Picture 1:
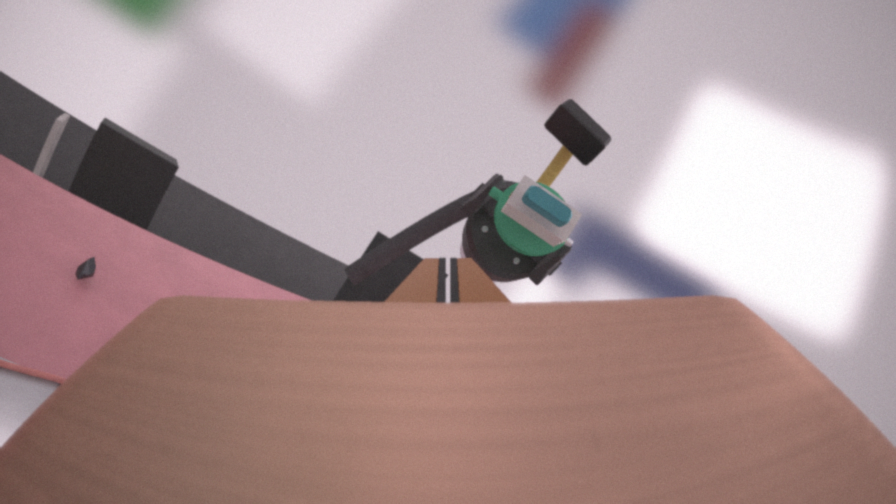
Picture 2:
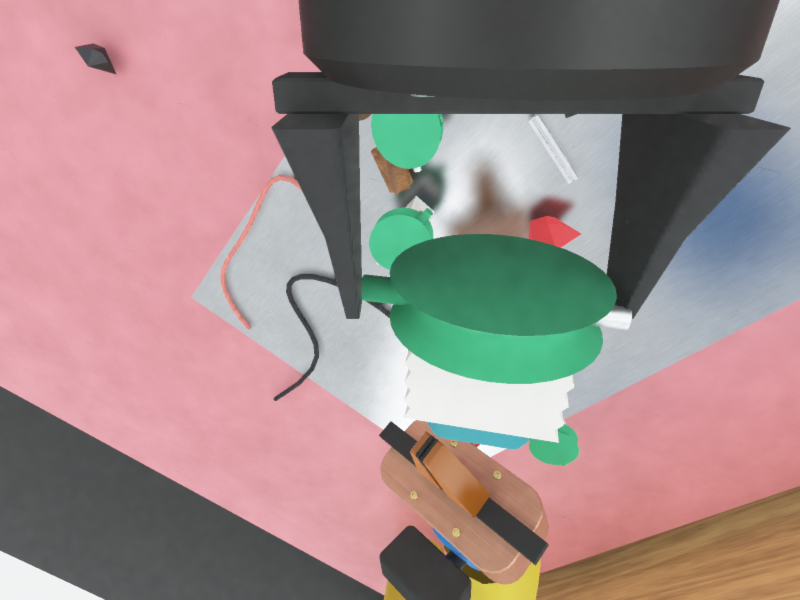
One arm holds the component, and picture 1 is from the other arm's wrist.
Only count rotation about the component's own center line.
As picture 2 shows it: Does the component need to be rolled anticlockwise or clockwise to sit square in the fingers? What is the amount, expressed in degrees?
anticlockwise, 12 degrees

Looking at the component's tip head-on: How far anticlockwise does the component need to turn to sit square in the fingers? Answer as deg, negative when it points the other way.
-12

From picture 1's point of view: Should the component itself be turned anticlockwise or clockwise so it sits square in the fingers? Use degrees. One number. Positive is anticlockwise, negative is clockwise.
-12
